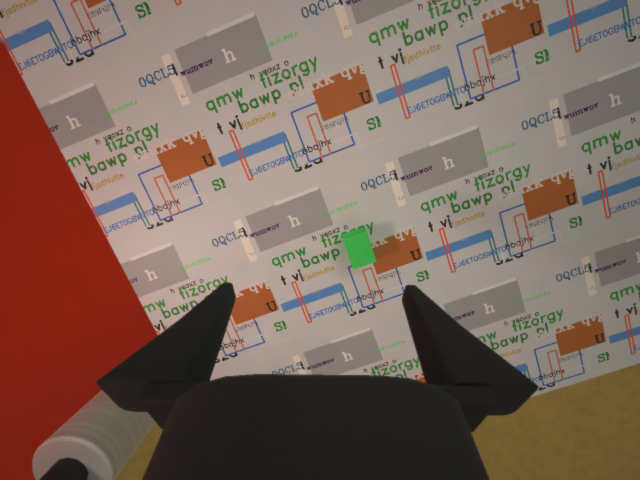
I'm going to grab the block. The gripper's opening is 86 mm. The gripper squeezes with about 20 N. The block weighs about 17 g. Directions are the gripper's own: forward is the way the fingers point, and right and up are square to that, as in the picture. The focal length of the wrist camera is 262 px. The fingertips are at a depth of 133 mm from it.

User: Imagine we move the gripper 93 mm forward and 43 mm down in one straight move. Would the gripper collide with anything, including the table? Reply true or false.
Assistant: false
